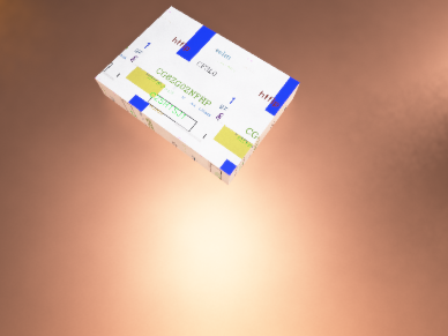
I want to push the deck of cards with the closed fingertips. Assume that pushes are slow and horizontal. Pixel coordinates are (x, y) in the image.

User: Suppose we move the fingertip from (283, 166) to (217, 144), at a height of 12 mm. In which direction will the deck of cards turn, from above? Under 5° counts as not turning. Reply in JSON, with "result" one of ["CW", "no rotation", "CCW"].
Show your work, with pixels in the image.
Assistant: In the image, it goes mostly left.
The center of mass is at (197, 88).
The push's line passes below the center of mass.
Pushing left, below the center of mass, turns it clockwise.
Answer: {"result": "CW"}
